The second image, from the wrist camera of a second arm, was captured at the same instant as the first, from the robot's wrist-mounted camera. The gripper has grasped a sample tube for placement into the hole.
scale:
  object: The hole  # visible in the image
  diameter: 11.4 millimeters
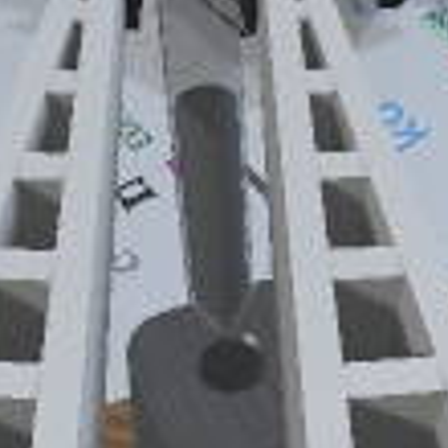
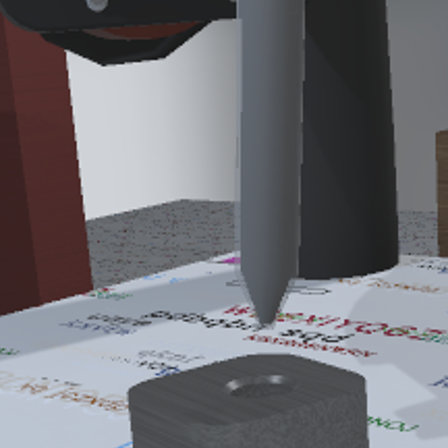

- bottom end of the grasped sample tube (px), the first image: [223, 326]
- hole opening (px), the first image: [230, 361]
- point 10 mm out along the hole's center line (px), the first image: [232, 332]
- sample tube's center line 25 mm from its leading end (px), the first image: [215, 231]
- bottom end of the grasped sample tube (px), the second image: [266, 327]
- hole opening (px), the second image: [261, 386]
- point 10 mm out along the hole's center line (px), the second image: [257, 331]
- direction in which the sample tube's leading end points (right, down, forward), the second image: [-0.01, 0.93, 0.38]
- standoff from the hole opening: 10.8 mm
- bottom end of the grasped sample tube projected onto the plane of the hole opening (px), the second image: [270, 386]
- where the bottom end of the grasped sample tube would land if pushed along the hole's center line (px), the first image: [222, 358]

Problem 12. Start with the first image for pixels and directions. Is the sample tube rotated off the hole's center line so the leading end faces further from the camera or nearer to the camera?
nearer

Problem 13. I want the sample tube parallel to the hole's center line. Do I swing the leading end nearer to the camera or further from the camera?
further

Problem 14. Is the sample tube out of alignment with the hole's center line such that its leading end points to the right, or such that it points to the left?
right

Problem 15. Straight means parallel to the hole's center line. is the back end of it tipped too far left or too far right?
left

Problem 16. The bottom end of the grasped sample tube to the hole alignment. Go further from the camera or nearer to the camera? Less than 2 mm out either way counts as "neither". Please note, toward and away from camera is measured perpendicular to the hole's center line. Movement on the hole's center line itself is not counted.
neither
